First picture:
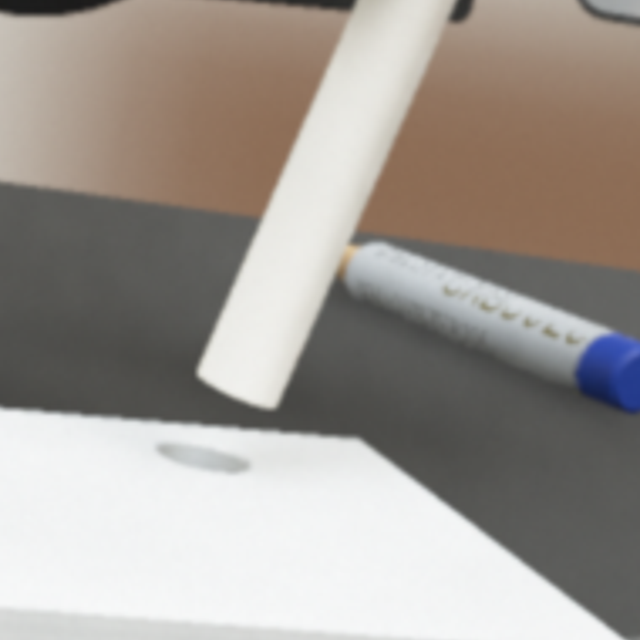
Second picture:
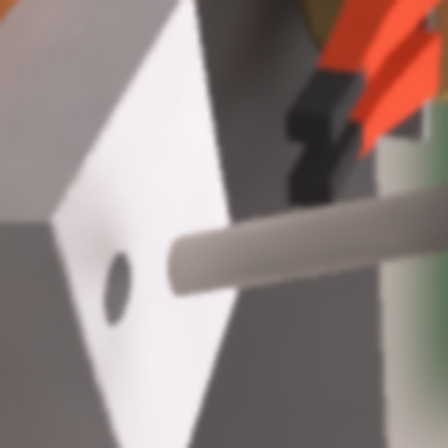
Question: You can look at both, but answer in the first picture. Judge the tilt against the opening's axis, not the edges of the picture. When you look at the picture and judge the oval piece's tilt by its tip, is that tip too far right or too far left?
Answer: The tip is too far left.

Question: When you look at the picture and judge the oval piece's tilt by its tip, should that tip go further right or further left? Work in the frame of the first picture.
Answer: The tip should go further right.

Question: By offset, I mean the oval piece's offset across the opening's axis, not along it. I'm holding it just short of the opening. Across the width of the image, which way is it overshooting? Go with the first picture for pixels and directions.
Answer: To the right.

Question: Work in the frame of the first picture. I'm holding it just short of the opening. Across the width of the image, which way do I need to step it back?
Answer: To the left.

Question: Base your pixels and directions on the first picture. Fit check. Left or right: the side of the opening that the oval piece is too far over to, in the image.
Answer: Right

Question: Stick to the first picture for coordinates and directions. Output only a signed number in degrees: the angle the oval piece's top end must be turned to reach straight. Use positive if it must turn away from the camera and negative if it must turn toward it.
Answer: -4.1

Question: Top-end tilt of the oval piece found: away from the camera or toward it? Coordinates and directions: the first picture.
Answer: The top end is tilted 4.1° away from the camera.

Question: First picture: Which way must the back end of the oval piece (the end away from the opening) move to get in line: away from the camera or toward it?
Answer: Toward it

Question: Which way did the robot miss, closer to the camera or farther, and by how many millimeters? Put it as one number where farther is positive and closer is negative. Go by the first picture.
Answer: -5 mm

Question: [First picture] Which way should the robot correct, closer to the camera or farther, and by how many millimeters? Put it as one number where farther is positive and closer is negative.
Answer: +5 mm

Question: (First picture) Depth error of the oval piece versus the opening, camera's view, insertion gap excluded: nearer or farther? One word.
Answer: nearer
